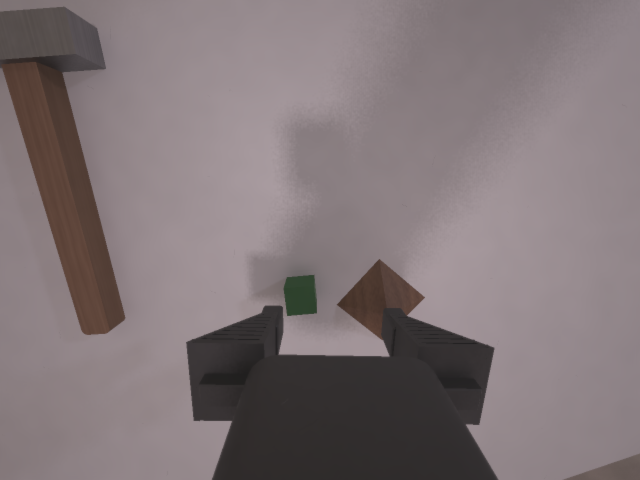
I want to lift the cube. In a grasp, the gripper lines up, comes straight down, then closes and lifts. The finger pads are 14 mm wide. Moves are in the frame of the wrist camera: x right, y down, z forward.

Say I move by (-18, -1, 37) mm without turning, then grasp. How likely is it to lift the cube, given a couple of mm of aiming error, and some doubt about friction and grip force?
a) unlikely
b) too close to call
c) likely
a
